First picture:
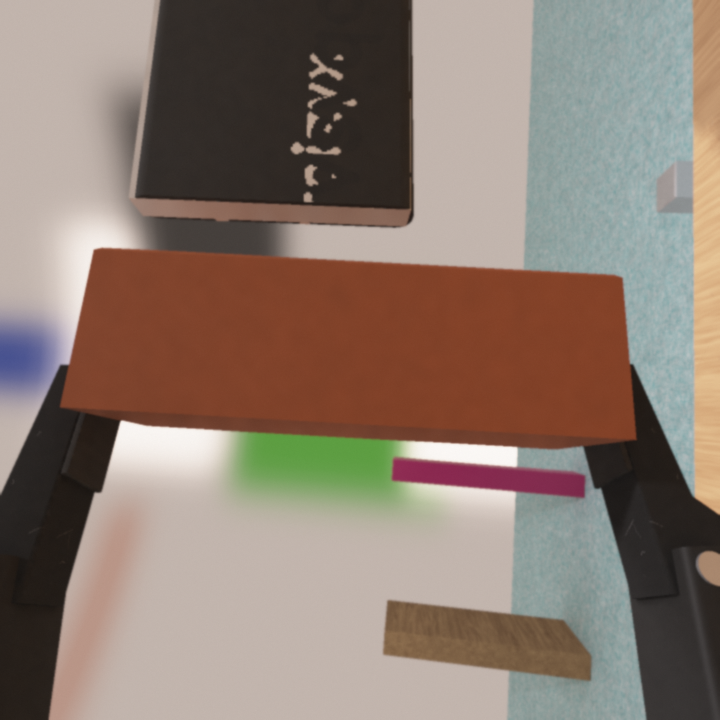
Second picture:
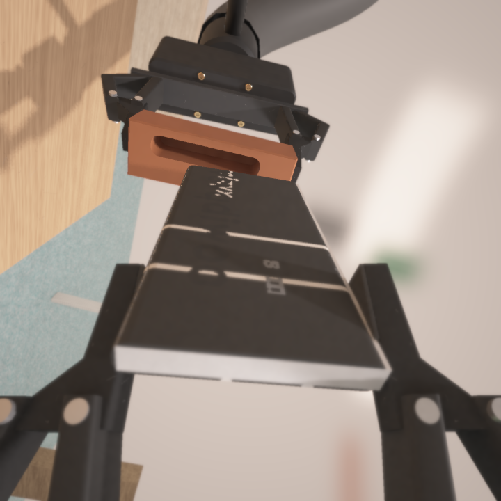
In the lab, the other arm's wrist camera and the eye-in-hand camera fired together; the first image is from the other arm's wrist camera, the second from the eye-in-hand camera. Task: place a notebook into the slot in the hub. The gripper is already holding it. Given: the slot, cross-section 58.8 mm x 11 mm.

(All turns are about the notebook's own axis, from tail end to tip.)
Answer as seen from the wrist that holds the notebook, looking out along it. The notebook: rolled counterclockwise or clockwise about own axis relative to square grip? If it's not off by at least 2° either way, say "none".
Clockwise
